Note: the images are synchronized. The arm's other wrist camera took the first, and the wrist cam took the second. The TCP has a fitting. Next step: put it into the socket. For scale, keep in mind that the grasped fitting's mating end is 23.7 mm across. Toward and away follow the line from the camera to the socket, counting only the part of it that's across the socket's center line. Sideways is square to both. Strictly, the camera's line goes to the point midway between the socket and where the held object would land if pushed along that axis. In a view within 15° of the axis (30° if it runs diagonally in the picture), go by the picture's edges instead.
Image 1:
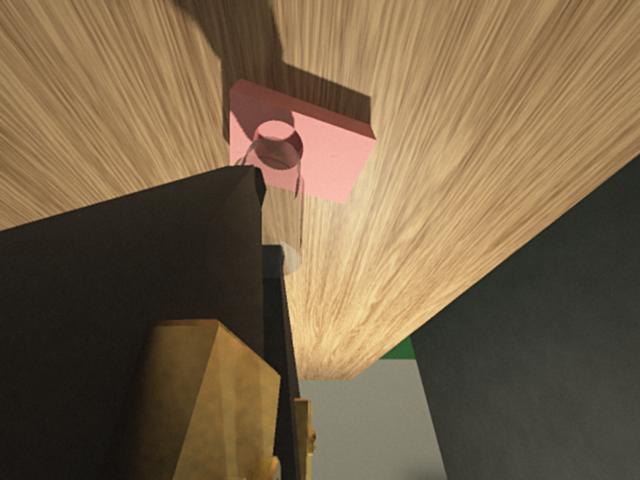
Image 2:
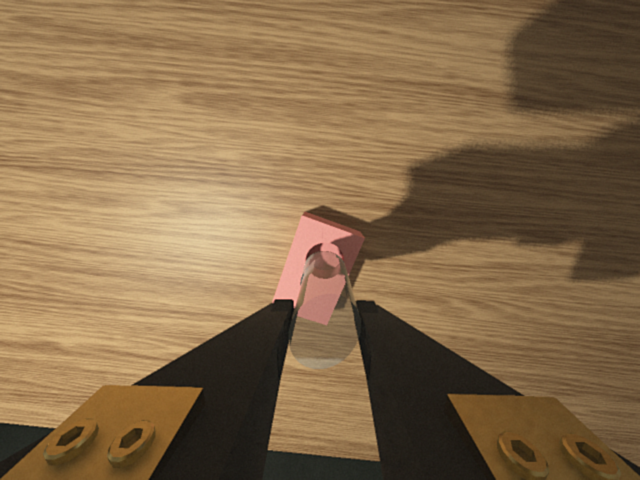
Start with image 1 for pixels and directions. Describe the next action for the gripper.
It's lined up and straight, so push it straight in.
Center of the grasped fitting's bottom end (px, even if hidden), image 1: (274, 162)
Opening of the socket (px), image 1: (278, 147)
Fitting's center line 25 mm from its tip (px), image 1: (264, 198)
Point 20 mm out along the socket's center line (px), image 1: (272, 170)
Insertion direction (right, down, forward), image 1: [0.00, -0.76, 0.65]
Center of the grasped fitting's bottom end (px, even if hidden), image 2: (324, 270)
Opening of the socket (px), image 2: (324, 261)
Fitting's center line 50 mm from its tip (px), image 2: (324, 331)
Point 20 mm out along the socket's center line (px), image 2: (324, 274)
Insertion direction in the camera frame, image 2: [0.03, -0.27, 0.96]
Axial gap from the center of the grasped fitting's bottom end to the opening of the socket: 0.0138 m
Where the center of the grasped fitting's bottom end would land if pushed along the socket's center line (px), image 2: (324, 261)
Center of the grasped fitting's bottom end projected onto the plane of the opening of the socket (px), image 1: (278, 147)
